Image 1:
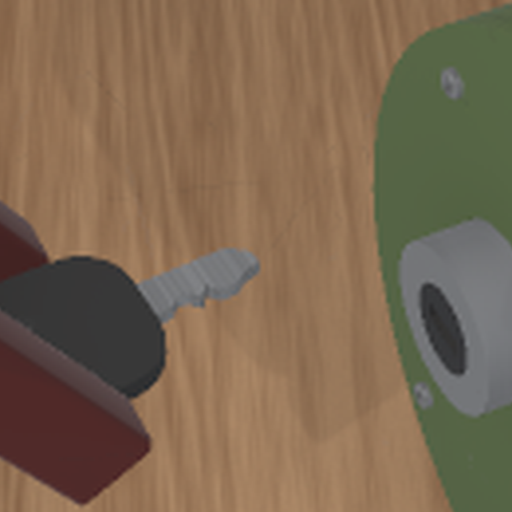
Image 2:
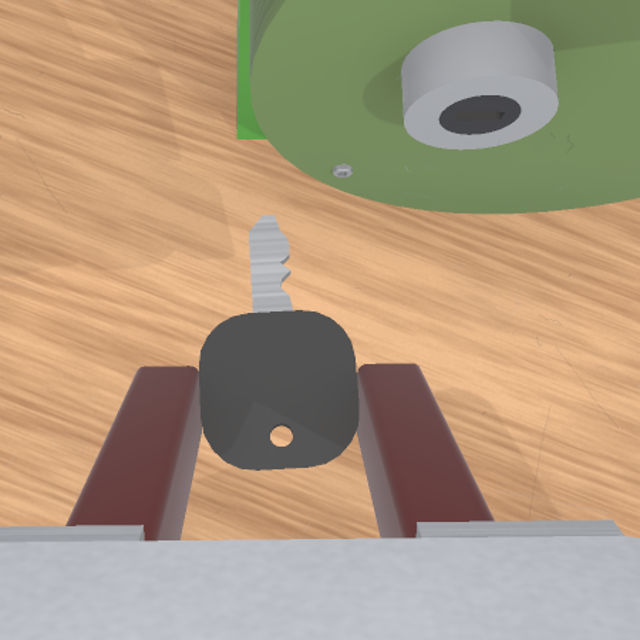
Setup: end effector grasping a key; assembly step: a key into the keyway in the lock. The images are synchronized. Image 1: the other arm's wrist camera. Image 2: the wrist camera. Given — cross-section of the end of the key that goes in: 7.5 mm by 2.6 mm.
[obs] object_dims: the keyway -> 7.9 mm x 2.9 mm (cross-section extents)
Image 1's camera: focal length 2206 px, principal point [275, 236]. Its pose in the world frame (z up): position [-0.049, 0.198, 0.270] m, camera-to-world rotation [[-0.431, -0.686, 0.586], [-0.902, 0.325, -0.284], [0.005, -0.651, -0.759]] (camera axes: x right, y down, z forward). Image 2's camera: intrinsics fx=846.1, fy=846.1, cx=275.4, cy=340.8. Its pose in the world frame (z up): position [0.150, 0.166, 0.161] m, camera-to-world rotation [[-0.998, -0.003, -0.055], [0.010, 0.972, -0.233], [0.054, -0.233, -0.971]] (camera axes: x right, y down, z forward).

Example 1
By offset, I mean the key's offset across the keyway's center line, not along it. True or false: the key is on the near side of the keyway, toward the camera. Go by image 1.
False
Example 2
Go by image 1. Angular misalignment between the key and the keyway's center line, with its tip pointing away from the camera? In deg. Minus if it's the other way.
+2
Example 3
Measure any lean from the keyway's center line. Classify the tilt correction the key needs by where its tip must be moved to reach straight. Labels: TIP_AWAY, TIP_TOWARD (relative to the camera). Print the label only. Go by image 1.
TIP_TOWARD
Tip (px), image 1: [255, 262]
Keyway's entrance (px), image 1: [443, 329]
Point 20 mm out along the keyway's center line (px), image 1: [311, 379]
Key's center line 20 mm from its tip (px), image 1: [135, 311]
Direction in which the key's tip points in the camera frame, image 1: [0.88, -0.36, 0.31]
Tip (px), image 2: [268, 218]
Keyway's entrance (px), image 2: [479, 115]
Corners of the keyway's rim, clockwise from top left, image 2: [458, 110], [505, 111], [499, 120], [454, 119]
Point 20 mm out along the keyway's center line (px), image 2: [487, 227]
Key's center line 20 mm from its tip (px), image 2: [274, 323]
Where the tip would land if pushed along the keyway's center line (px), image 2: [268, 158]
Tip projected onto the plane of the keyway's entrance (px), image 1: [326, 236]
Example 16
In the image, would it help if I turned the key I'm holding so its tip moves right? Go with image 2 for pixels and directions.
Yes
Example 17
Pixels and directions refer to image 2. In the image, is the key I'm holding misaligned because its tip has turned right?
No
